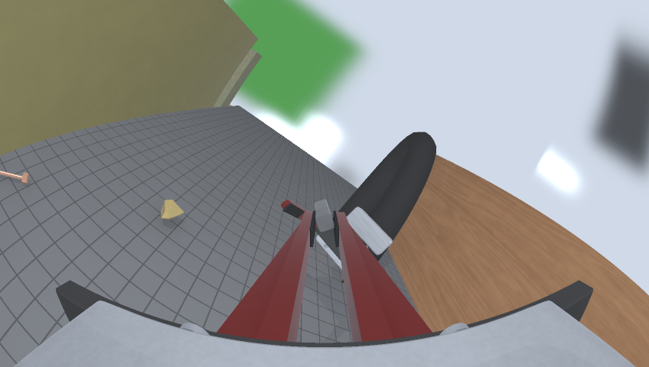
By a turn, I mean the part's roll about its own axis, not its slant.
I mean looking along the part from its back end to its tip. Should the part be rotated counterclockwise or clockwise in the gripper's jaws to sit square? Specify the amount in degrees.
clockwise, 19°
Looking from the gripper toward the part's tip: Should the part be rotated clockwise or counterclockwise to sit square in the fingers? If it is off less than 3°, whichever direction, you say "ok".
clockwise
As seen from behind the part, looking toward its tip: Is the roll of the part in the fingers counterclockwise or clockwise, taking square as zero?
counterclockwise
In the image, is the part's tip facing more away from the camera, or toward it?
away
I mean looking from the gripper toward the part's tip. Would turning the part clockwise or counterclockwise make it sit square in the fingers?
clockwise
